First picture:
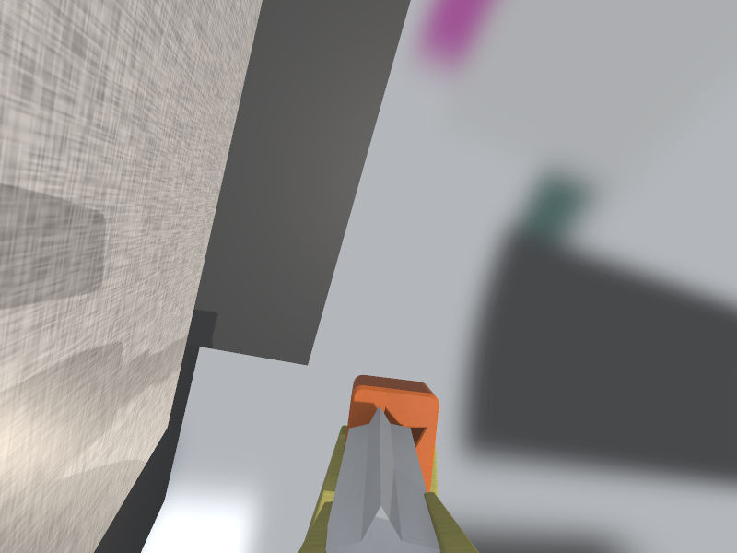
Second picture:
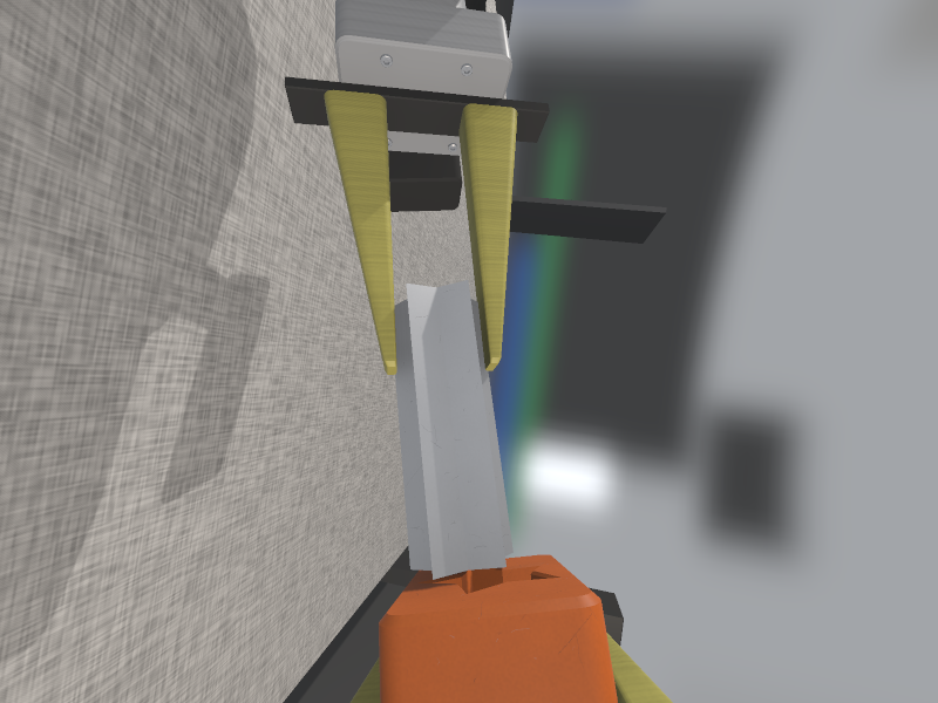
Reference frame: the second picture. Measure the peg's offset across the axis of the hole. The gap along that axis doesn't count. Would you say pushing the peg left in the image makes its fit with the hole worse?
Yes
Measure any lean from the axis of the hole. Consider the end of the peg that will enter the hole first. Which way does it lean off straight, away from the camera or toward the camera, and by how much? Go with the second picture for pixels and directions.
Away from the camera, 2.1°
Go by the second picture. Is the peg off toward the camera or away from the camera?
away from the camera
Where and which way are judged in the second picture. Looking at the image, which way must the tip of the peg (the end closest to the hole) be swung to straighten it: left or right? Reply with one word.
left
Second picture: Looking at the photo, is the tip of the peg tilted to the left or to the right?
To the right.
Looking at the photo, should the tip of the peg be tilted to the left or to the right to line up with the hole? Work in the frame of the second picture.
To the left.
